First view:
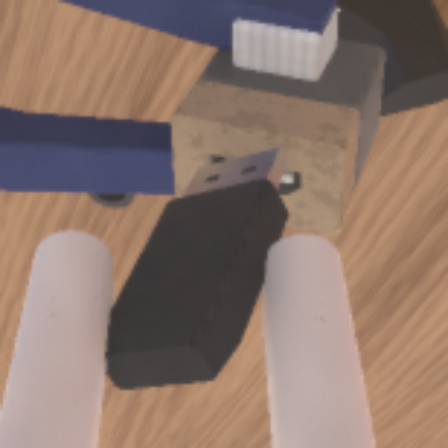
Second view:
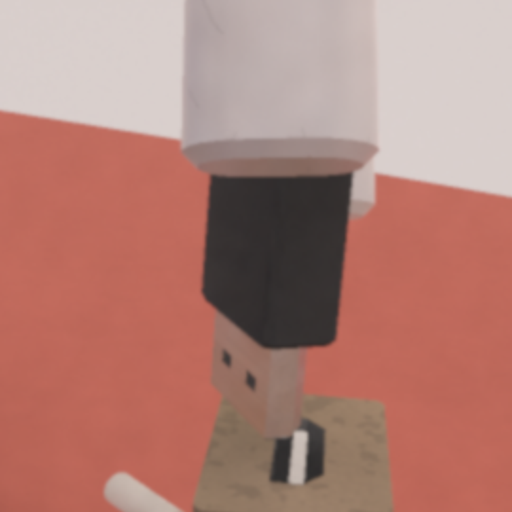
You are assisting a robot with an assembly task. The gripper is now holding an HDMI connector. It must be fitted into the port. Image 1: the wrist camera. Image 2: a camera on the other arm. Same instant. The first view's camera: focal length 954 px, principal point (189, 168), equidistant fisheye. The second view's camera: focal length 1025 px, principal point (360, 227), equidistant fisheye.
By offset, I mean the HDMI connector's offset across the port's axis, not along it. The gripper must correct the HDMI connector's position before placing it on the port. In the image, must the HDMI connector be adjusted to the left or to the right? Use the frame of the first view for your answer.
To the right
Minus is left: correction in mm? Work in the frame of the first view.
2 mm
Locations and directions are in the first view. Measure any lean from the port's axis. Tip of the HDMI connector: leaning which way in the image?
Left
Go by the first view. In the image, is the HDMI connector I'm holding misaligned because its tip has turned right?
No
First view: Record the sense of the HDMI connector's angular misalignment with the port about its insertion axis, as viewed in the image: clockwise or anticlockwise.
anticlockwise
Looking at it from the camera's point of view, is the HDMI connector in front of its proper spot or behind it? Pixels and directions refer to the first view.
front
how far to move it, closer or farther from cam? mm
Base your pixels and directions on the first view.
farther, 4 mm
